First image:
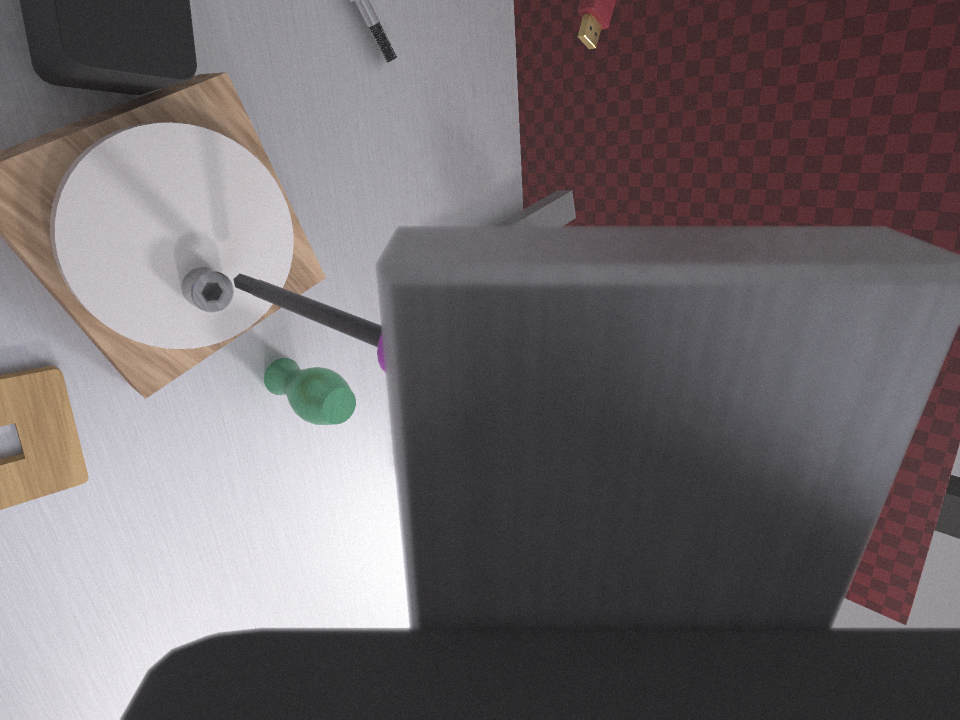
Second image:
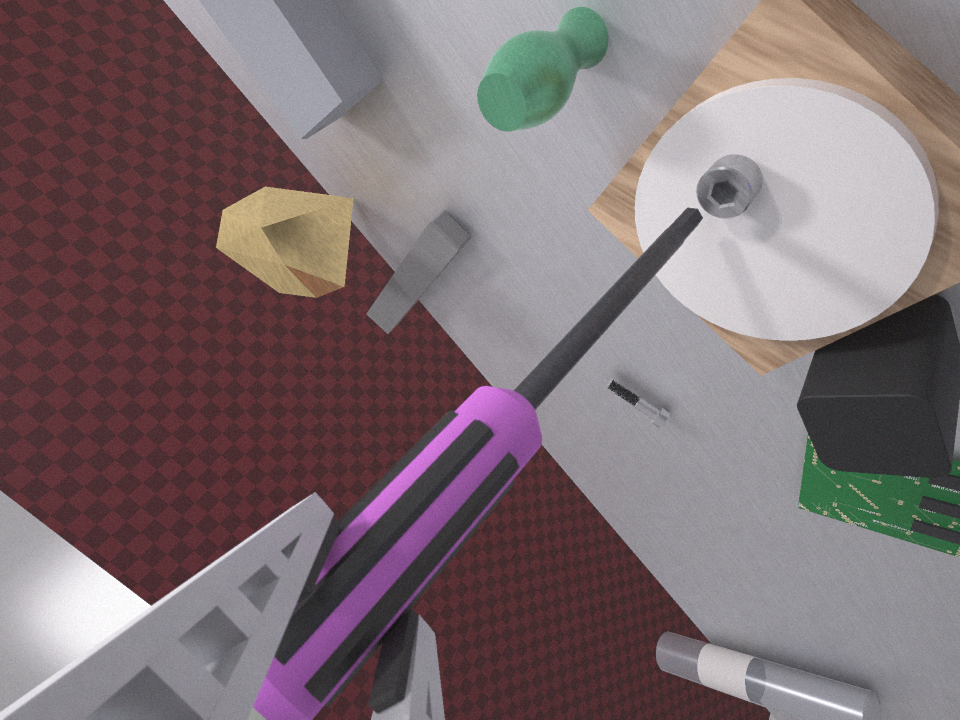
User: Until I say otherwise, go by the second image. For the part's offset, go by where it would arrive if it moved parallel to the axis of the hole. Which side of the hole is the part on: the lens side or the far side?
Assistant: the far side

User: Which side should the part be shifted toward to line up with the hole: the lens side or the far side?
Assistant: the lens side

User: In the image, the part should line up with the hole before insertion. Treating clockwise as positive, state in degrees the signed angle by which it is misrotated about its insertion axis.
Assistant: +18°

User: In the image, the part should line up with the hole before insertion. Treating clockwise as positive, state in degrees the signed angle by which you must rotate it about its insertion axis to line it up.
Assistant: -18°

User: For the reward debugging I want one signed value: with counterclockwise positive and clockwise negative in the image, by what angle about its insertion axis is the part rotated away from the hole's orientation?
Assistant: -18°

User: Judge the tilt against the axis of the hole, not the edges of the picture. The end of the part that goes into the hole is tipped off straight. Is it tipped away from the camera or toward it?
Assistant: toward

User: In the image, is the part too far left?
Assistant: Yes

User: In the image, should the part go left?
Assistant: No
